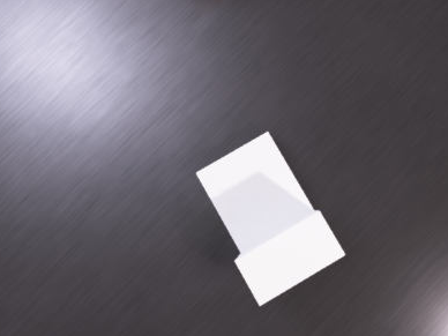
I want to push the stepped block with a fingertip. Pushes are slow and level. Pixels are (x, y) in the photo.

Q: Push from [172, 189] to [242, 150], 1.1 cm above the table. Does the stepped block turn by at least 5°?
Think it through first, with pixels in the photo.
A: In the photo, it goes mostly right.
The center of mass is at [276, 230].
The push's line passes above the center of mass.
Pushing right, above the center of mass, turns it clockwise.
Answer: Yes
